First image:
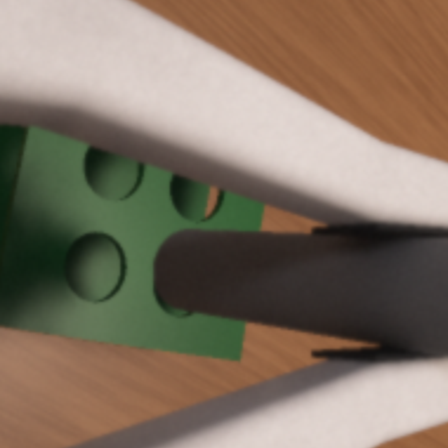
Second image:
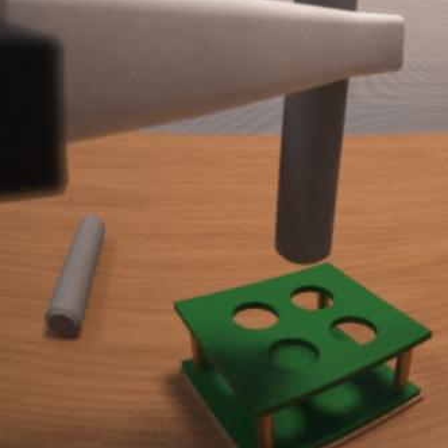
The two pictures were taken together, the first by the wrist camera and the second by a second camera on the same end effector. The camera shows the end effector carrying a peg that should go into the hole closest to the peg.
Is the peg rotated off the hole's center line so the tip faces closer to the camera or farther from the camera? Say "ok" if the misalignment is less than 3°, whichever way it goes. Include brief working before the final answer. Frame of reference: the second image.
Tip at (302, 254)
30 mm back along its center line: (310, 151)
If it were straight, that would be at (307, 150)
The difference has a component of 1.0 px closer to the camera
At about 1.19 px/mm, that's 1.0 / 1.19 = 0.8 mm
Its rear end leans asin(0.8 / 30) = 2° that way, so its tip points farther from the camera
=> ok
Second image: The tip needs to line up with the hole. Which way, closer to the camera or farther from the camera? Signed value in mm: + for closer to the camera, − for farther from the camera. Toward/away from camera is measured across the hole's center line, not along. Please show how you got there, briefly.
The second image: tip at (302, 254), hole at (293, 353)
The first image: tip at (182, 269), hole at (96, 267)
Let g be the gap along the axis, d the offset away from the second image's camera, and s the offset to the right in the second image
s ≈ 1.6 mm
In the second image it looks 27.4 mm out along the axis: 0.75 g + 0.66 d = 27.4
In the first image it looks -0.1 mm across the axis (down is positive): -0.73 d + 0.68 s = -0.1
Solving: g = 35.1 mm, d = 1.6 mm
=> 1.6
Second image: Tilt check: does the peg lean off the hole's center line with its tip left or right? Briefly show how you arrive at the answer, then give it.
Tip at (302, 254)
30 mm back along its center line: (310, 151)
If it were straight, that would be at (307, 150)
The difference has a component of 3.3 px right
At about 4.01 px/mm, that's 3.3 / 4.01 = 0.8 mm
Its rear end leans asin(0.8 / 30) = 2° that way, so its tip points left
=> left
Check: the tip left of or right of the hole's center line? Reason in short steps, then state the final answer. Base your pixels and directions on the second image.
Tip at (302, 254), hole at (293, 353)
Gap along the axis ≈ 35.1 mm
Pushed straight in, it lands at (299, 350)
Its miss has a component of 5.5 px right
Scale that way ≈ 3.37 px/mm
Offset = 5.5 / 3.37 = 1.6 mm
=> right
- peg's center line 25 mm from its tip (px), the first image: (258, 277)
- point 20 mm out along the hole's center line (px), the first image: (136, 268)
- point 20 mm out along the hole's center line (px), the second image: (294, 301)
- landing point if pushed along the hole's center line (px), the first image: (105, 267)
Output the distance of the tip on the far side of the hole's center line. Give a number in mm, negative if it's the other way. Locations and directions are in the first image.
2.3
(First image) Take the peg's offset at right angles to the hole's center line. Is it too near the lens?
No
